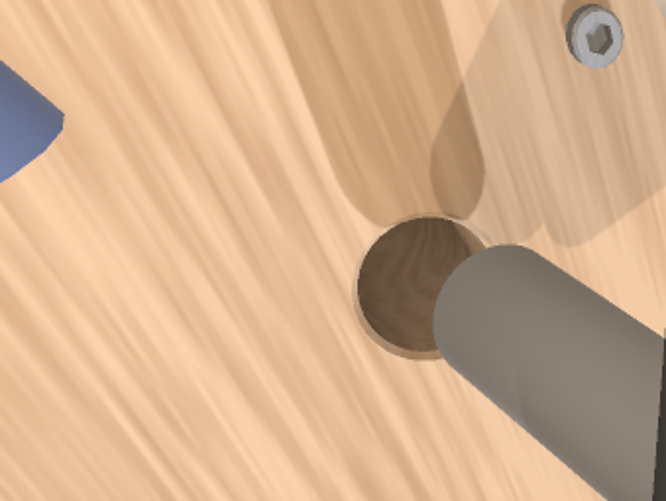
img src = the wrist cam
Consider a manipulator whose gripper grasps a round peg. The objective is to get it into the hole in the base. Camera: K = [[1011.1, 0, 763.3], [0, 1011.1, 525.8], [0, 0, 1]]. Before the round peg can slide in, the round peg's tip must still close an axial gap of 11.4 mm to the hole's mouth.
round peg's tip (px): (499, 313)
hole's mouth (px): (431, 289)
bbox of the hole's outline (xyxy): [359, 219, 498, 353]
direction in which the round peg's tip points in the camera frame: [-0.66, -0.51, 0.54]
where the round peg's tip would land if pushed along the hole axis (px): (459, 276)
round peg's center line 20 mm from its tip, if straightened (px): (583, 392)
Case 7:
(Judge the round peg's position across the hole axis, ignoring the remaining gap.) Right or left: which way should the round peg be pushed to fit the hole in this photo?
It should be pushed to the left.
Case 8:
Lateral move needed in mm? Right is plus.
-3.4 mm
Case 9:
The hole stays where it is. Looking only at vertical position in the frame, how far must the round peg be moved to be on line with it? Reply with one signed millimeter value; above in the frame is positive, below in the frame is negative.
-0.6 mm
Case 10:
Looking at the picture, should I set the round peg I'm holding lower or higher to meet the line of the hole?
lower
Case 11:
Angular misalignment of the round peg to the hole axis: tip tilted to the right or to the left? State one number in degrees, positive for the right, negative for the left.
-7
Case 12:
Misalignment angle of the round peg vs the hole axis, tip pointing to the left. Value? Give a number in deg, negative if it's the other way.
7
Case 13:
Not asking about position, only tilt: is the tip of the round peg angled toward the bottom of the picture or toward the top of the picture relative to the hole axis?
up
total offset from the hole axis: 0.0035 m
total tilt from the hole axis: 8°
